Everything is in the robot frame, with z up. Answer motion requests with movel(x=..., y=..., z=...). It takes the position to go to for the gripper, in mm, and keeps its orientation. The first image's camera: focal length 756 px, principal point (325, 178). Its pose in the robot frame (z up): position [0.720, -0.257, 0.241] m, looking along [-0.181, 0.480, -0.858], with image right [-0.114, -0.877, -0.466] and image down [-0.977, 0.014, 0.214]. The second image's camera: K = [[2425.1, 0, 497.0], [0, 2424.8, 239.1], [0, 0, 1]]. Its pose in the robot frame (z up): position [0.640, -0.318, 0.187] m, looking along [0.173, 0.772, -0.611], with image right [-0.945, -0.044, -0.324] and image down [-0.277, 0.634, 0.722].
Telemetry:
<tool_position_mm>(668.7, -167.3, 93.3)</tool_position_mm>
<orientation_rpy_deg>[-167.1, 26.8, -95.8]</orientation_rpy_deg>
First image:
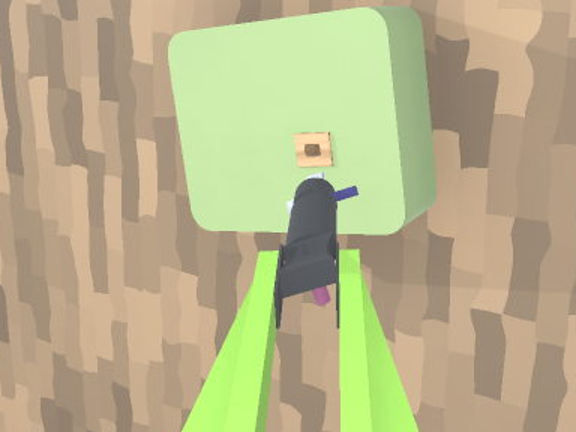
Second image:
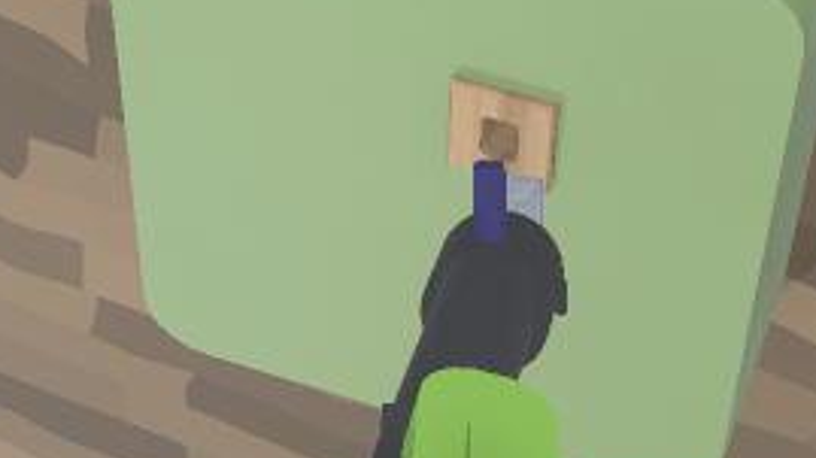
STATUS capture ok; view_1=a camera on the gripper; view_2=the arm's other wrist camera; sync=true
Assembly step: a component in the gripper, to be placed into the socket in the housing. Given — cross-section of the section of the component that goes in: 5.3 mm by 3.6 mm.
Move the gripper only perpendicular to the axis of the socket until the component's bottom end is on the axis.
movel(x=675.5, y=-159.4, z=93.3)

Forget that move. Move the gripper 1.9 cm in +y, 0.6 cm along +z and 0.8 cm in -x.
movel(x=660.7, y=-148.3, z=99.3)
